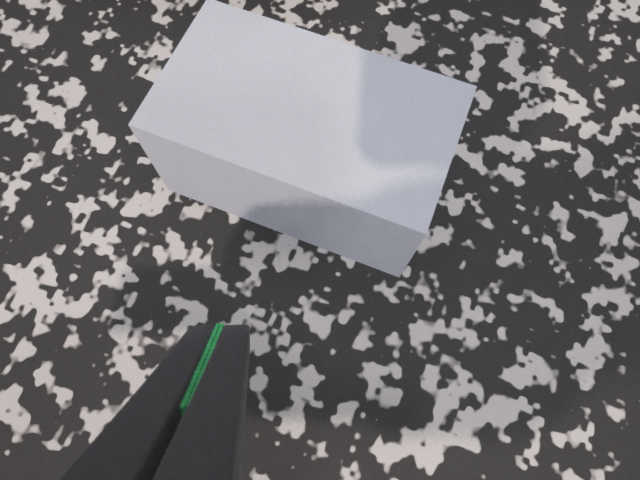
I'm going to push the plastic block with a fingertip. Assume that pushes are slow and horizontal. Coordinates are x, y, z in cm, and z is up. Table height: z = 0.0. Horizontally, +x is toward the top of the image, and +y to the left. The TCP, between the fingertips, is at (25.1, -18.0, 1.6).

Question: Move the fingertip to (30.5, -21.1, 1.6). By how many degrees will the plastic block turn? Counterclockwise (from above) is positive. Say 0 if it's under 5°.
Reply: 29

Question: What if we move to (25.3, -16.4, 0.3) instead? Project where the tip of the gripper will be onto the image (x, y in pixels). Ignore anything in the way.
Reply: (172, 334)
